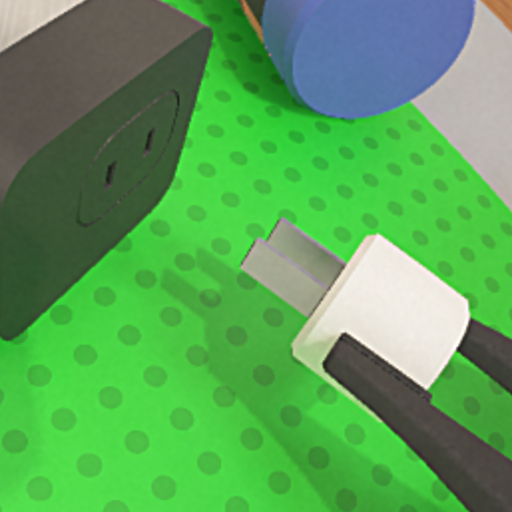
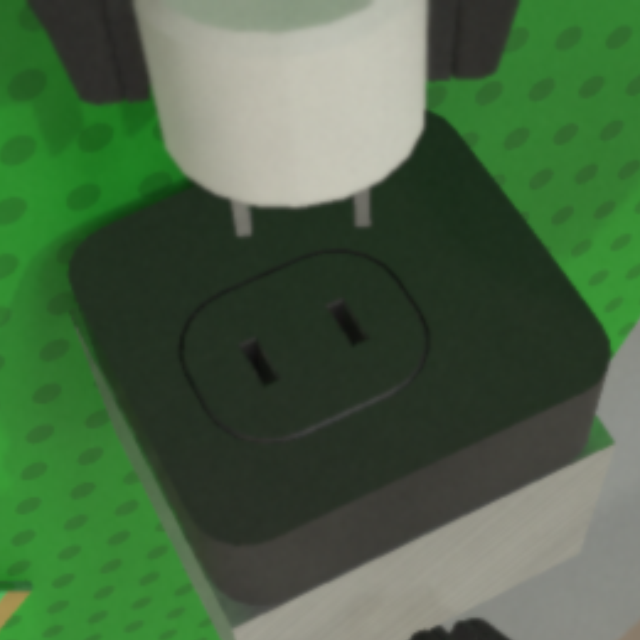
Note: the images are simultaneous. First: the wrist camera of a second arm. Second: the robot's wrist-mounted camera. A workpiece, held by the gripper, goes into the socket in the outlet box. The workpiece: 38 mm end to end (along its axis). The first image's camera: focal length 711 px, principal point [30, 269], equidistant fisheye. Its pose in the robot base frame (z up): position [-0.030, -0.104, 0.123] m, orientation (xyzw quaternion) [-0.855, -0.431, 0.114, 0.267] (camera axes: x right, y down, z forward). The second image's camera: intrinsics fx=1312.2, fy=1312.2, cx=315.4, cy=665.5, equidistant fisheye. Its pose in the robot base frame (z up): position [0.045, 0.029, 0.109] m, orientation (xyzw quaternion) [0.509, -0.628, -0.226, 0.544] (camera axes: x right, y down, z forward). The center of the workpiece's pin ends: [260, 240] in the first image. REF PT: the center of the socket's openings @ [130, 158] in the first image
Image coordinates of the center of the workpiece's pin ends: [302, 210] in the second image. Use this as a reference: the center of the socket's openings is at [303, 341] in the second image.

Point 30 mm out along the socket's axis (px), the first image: [258, 247]
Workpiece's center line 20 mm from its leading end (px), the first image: [350, 306]
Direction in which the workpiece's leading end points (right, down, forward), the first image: [-0.74, -0.58, 0.35]
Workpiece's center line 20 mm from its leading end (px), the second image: [290, 84]
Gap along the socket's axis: 30.0 mm
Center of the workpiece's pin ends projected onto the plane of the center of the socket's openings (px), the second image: [316, 354]
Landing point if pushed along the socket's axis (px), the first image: [130, 151]

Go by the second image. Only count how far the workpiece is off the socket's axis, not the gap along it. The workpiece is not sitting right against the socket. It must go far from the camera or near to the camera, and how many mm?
Far from the camera, by 2.2 mm.

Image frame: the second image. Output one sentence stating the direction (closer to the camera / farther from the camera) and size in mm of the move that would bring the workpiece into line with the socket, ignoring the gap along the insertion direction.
Move it 2.2 mm farther from the camera.

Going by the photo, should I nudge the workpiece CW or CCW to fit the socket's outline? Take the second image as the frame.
Nudge it 23.5° CCW.

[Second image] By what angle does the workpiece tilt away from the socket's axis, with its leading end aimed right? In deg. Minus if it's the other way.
0.0

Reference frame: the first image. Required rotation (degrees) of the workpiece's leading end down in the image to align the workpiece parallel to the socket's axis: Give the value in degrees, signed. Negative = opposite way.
0.0

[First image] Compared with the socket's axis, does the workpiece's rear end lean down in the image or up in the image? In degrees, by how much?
0.0 degrees
